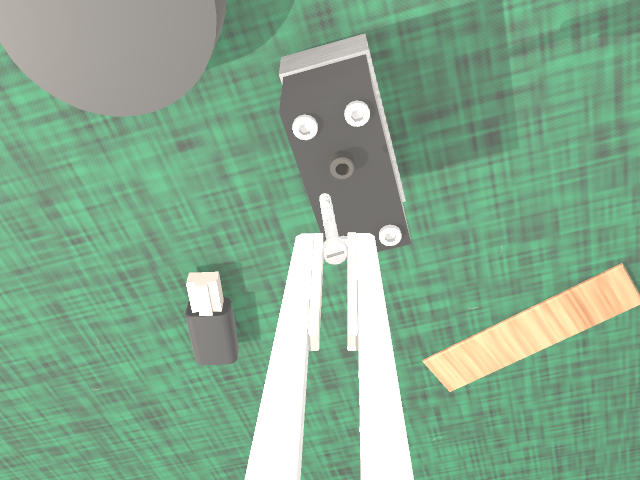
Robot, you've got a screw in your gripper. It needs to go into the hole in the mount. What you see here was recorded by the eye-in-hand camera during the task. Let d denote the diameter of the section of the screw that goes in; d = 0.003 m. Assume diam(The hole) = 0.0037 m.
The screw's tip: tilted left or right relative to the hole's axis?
Left
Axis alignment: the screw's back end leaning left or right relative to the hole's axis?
Right
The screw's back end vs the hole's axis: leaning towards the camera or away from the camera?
Towards
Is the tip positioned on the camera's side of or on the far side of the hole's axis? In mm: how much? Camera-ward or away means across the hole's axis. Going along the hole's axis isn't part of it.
Far side, 1 mm
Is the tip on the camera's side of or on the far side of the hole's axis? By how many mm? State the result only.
Far side, 1 mm
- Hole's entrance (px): x=342, y=169
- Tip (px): x=324, y=198
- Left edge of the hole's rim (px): x=335, y=169
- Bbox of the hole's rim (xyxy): [335, 163, 349, 175]
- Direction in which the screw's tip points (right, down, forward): [-0.09, -0.51, 0.86]
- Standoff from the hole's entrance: 13 mm
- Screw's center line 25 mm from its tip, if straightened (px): x=326, y=257
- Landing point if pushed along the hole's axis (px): x=324, y=173
